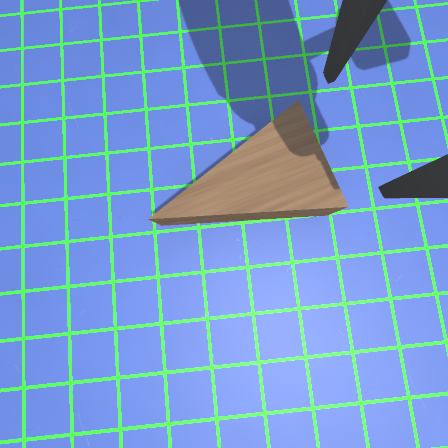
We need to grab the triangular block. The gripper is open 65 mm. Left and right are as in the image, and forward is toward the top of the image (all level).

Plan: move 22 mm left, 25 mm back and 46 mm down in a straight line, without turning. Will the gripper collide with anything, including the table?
Yes.
